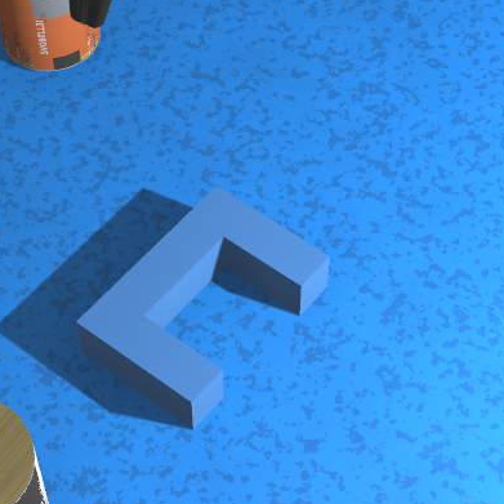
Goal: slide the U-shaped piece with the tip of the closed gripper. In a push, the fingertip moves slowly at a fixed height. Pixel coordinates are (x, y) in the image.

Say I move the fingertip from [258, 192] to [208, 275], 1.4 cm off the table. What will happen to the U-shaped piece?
It slides along with almost no turn.
